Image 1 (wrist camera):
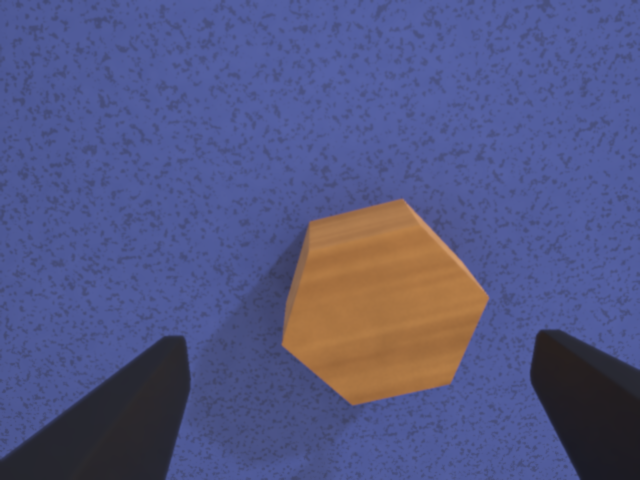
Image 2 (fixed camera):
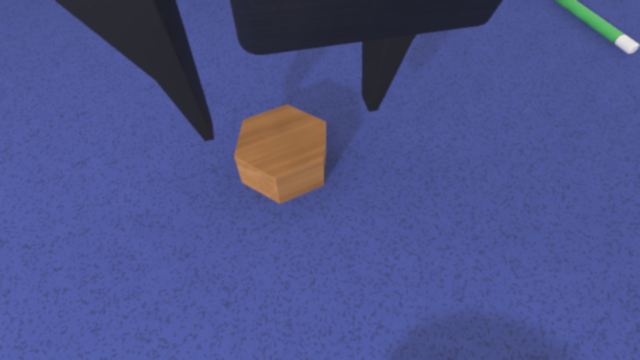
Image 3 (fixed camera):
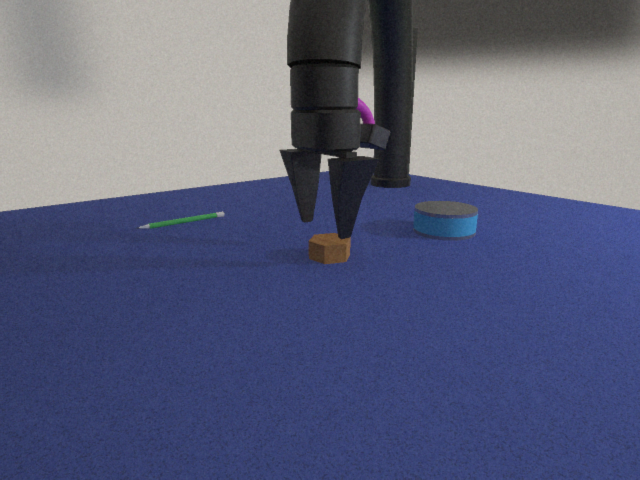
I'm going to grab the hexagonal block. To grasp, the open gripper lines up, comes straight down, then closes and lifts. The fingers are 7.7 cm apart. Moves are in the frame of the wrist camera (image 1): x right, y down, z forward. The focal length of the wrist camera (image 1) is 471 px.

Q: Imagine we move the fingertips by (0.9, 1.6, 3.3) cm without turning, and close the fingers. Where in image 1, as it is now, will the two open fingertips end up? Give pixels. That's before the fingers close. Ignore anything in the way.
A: (250, 384) and (512, 380)

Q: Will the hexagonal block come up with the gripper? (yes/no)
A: no

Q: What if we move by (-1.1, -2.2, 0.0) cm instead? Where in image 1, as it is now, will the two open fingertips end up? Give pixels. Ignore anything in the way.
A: (141, 261) and (485, 256)
